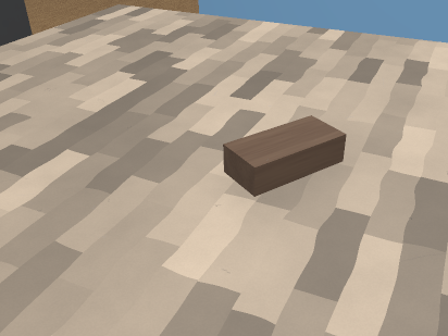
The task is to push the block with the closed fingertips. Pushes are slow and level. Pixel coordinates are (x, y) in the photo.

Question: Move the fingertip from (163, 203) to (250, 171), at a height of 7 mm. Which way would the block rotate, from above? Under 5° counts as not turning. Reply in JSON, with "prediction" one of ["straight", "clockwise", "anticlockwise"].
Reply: {"prediction": "straight"}

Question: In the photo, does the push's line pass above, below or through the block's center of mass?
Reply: Through it

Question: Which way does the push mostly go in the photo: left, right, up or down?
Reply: right
